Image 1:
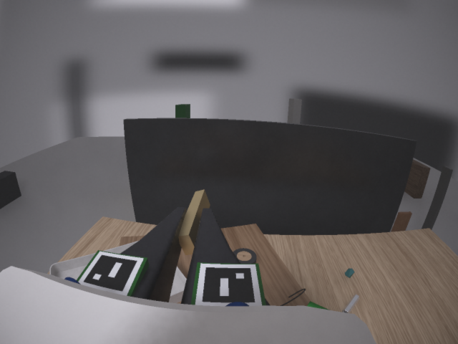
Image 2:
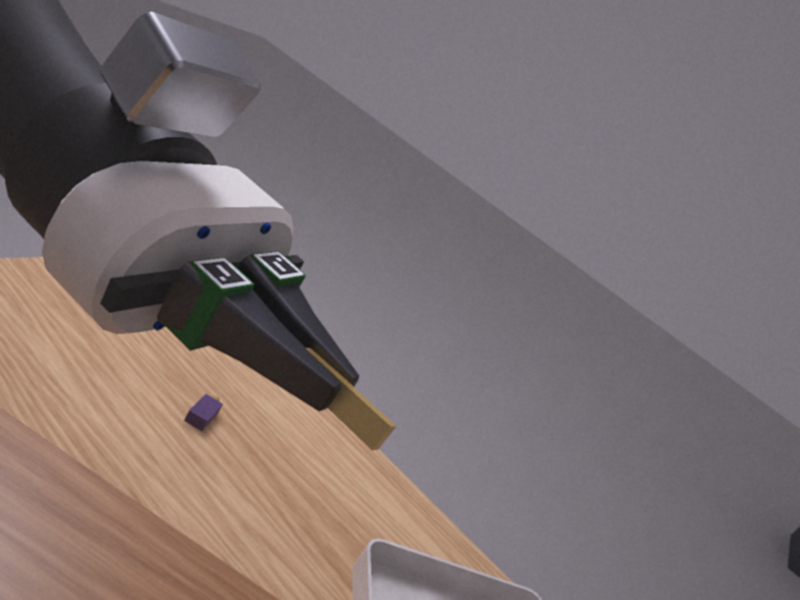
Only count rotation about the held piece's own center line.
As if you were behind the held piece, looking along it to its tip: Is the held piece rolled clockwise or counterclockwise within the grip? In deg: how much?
counterclockwise, 18°
